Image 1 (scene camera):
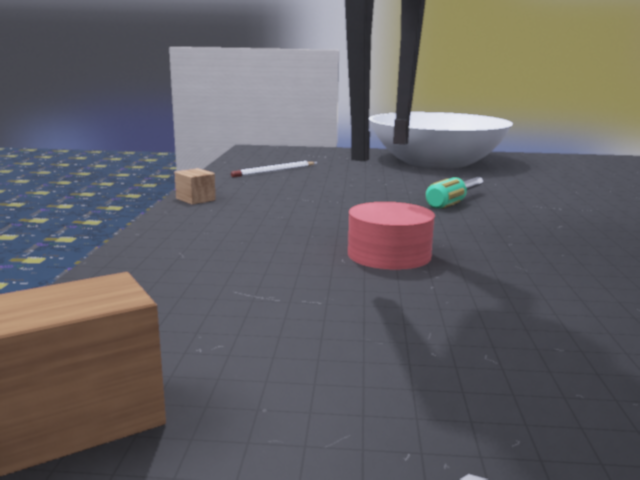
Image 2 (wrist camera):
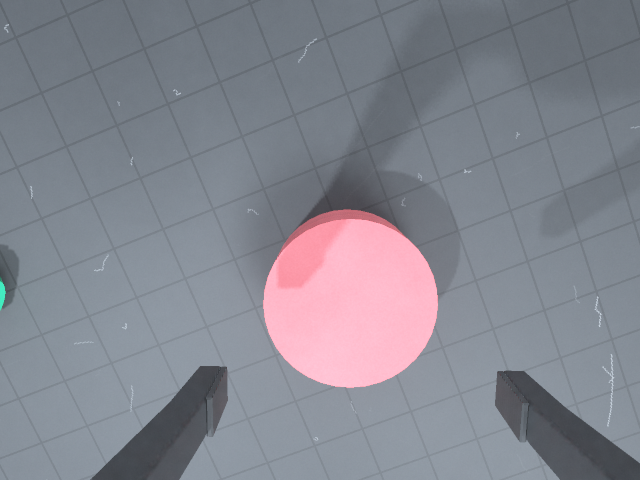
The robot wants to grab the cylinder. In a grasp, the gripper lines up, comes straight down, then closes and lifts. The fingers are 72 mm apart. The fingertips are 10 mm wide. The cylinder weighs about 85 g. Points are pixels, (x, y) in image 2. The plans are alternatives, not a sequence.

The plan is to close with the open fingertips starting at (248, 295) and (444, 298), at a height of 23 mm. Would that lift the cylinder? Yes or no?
Yes

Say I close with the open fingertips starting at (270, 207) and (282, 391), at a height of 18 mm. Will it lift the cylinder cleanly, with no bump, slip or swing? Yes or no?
No

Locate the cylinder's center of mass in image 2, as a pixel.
(348, 293)

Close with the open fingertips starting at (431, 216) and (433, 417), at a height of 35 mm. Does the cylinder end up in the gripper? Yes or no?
No

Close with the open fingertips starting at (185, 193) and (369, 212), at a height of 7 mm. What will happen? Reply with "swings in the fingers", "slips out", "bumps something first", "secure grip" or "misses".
bumps something first

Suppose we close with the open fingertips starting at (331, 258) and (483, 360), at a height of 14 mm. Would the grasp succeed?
No.

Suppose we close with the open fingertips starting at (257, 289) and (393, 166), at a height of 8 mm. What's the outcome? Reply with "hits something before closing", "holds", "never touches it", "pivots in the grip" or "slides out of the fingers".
slides out of the fingers

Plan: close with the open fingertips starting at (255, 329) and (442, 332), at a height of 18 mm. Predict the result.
It's held firmly, and lifts cleanly.

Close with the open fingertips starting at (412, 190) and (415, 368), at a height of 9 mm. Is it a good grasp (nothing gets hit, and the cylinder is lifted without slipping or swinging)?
No

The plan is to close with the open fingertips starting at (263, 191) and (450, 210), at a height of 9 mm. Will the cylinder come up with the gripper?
No
